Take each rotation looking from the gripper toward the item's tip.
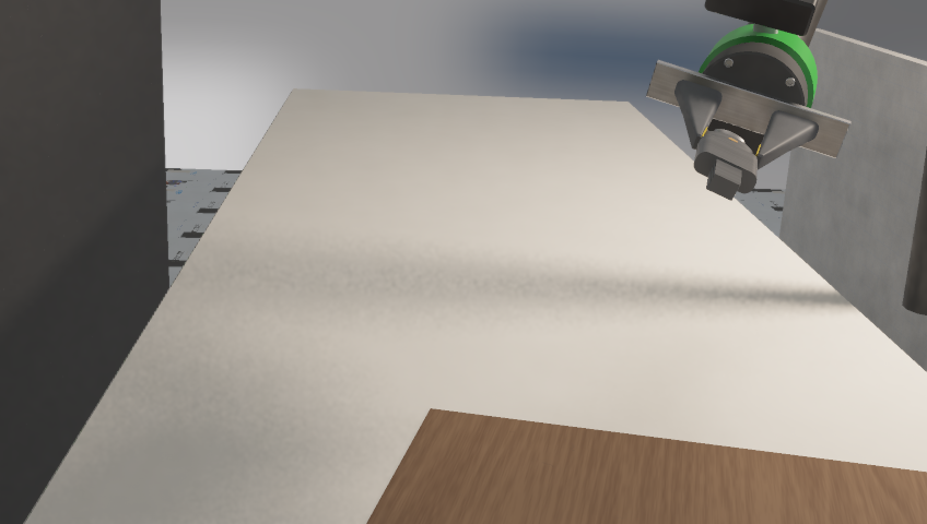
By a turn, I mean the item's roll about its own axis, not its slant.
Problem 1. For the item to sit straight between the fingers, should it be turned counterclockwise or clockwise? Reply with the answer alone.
Clockwise
